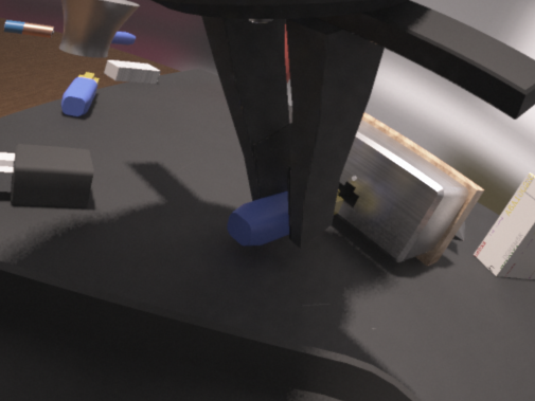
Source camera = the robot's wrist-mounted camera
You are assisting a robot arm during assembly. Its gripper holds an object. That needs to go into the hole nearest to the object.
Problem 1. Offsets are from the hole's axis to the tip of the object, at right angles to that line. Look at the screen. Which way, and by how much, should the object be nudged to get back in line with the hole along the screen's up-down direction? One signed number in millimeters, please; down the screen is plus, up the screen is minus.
-0.9 mm
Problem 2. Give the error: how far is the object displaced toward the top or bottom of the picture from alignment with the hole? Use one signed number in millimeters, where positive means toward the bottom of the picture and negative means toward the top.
+0.9 mm
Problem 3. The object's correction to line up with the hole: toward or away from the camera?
Toward
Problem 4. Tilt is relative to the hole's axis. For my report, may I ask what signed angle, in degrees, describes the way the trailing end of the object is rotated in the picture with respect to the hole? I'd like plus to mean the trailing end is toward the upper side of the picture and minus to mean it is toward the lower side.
-9°
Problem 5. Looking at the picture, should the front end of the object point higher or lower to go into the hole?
lower
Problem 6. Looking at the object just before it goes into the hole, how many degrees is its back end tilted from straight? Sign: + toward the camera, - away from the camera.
-4°
